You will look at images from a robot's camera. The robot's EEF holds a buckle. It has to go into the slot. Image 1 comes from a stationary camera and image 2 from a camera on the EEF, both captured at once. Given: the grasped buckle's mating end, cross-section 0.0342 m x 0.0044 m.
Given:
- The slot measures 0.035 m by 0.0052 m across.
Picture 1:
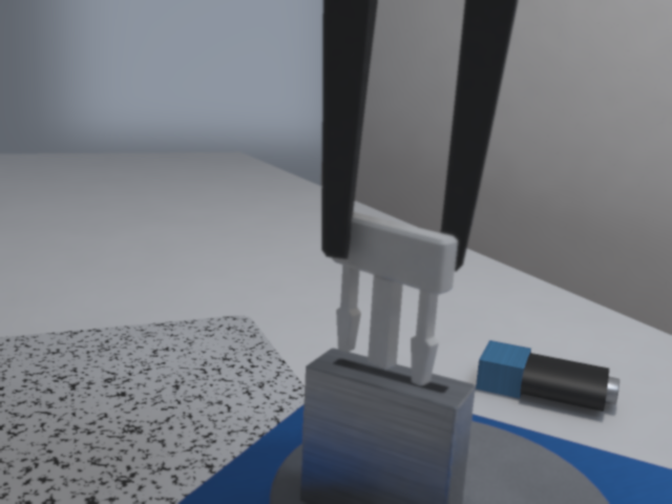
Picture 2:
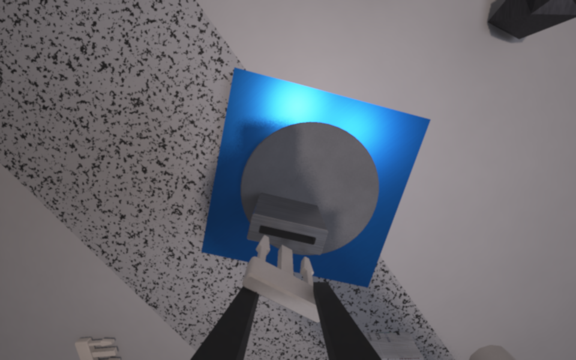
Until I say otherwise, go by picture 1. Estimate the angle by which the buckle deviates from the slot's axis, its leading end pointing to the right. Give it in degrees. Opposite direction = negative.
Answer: 0.0
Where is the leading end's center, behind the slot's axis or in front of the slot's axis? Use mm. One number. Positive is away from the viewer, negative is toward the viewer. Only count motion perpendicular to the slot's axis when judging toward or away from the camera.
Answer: -6
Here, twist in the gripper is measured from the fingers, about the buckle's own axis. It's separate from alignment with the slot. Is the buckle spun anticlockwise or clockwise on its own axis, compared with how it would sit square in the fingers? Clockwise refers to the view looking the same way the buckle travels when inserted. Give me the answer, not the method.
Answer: clockwise
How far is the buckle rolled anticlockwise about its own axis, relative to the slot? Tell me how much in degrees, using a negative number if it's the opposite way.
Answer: -16.6
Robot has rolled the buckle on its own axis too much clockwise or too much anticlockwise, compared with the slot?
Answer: clockwise
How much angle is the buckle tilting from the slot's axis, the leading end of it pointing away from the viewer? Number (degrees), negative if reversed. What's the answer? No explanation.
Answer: 0.0
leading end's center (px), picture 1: (381, 364)
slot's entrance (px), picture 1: (389, 375)
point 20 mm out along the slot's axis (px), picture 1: (394, 309)
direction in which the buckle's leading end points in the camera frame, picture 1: [-0.05, 0.96, 0.26]
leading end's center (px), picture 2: (285, 249)
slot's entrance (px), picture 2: (287, 235)
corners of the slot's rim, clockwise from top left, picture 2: (260, 224), (316, 237), (314, 245), (258, 232)
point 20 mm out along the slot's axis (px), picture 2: (287, 252)
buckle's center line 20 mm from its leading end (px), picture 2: (285, 270)
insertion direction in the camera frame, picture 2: [-0.01, -0.22, 0.97]
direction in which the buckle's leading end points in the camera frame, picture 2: [-0.01, -0.22, 0.97]
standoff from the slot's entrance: 6 mm
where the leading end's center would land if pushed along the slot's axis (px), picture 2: (285, 244)
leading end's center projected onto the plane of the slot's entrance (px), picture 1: (380, 383)
